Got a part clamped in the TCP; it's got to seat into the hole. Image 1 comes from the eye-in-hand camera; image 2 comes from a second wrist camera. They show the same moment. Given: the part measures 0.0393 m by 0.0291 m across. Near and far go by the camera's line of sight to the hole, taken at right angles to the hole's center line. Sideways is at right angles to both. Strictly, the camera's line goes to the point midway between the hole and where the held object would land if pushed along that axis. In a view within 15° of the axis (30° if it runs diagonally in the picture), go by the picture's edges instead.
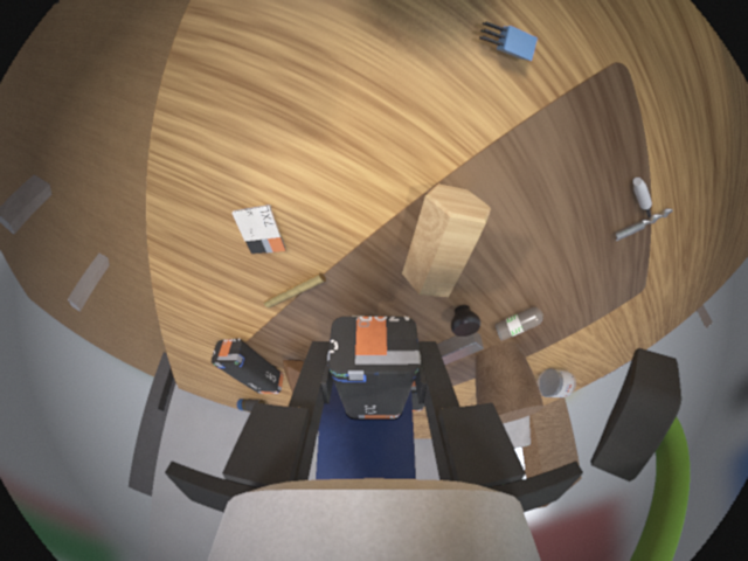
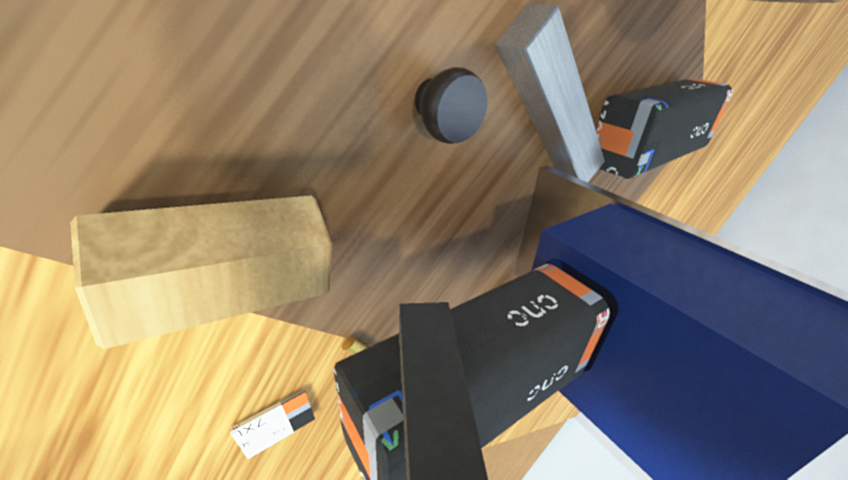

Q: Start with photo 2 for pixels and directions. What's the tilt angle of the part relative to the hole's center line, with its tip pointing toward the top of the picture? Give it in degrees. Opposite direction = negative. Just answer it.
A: 0
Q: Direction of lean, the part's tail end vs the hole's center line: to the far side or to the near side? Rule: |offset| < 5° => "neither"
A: neither
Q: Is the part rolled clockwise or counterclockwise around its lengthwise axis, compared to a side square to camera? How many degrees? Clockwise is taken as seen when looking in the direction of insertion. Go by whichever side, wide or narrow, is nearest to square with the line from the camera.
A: 26° counterclockwise
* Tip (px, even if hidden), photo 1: (374, 398)
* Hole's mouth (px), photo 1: (374, 400)
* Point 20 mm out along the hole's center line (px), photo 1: (373, 391)
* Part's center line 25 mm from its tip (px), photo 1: (374, 387)
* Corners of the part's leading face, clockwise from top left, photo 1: (348, 381), (399, 381), (401, 416), (346, 416)
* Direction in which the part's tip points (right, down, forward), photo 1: [0.00, 0.68, 0.74]
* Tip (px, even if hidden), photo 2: (562, 319)
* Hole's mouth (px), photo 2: (567, 315)
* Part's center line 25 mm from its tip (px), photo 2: (516, 346)
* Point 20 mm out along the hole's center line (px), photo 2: (532, 337)
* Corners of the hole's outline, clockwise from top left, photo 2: (548, 252), (624, 299), (586, 378), (526, 327)
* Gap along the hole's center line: 0.32 cm
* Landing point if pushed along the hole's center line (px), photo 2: (567, 315)
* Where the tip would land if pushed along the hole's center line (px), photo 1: (374, 400)
